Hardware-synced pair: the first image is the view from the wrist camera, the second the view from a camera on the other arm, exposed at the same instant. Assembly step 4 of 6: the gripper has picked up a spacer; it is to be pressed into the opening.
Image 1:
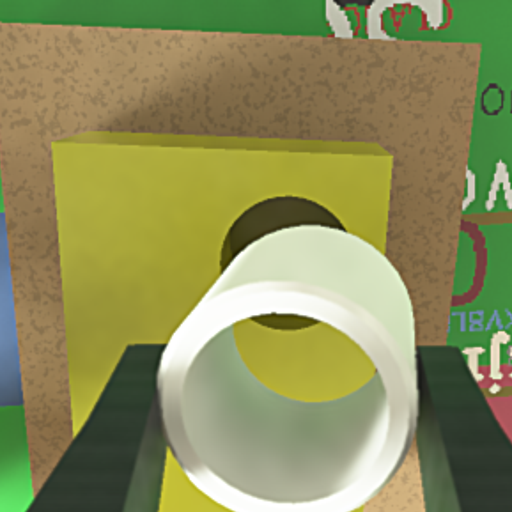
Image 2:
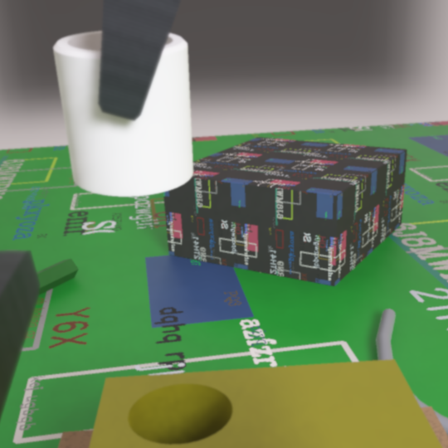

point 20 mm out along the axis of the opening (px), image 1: [286, 290]
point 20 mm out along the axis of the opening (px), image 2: [174, 343]

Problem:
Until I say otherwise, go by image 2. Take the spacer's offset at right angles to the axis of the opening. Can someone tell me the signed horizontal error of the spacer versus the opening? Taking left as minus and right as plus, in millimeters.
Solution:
-5 mm
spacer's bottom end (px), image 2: [133, 173]
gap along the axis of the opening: 61 mm
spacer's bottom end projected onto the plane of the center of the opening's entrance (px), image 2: [160, 406]
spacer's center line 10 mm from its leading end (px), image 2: [129, 127]

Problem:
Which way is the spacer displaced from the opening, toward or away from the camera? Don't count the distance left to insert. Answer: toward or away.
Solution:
away

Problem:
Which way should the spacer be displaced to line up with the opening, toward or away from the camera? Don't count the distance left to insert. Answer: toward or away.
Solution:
toward
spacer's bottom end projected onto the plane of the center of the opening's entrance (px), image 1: [304, 238]

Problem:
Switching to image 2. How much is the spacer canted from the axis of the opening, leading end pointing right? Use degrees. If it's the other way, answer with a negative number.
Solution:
-1
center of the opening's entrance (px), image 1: [287, 265]
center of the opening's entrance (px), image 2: [180, 411]
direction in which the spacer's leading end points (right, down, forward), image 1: [0.12, -0.41, 0.90]

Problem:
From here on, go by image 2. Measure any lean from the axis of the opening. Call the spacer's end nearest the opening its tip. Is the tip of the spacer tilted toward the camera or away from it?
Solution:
away

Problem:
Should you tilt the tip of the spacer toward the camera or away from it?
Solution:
toward
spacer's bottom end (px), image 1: [311, 328]
